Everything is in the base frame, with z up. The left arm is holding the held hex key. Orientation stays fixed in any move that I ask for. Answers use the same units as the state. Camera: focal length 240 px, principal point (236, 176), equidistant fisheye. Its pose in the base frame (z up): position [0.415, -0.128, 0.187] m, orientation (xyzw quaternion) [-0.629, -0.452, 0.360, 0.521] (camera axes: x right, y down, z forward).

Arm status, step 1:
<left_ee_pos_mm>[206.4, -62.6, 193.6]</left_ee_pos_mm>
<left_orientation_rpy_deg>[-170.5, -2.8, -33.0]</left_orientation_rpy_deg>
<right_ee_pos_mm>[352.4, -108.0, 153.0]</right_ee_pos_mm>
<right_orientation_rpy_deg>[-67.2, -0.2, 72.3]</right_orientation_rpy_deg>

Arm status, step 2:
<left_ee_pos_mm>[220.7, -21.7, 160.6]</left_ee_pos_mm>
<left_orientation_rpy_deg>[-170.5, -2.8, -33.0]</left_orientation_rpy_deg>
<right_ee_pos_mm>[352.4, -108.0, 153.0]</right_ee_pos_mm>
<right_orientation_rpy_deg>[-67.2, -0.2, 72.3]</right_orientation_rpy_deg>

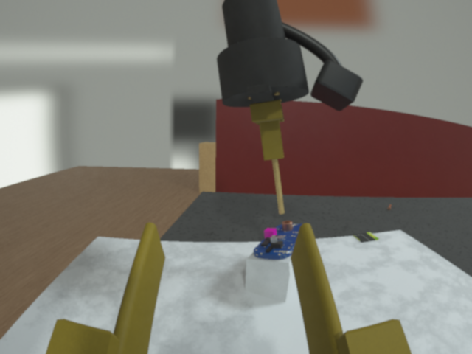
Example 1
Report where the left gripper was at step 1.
[206.4, -62.6, 193.6]
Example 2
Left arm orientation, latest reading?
[-170.5, -2.8, -33.0]
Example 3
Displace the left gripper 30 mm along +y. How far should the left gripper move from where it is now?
[0.0, 30.0, 0.0]
